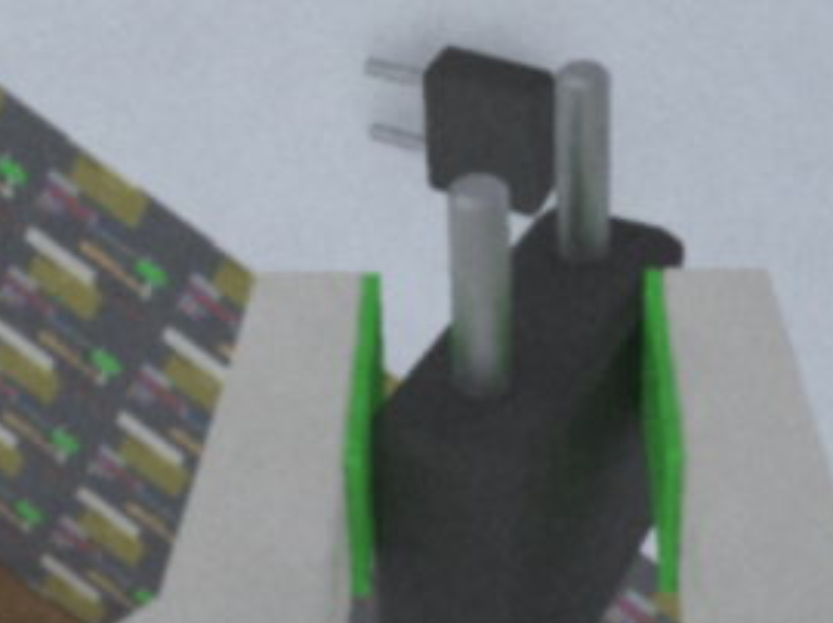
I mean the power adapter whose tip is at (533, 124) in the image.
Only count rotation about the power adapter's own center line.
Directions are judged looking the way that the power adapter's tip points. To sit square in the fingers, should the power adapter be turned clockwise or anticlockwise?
Clockwise

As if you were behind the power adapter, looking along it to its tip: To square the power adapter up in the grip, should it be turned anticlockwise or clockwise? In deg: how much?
Clockwise, 25°

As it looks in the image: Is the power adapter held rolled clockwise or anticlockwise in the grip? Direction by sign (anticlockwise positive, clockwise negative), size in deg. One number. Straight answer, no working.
-25
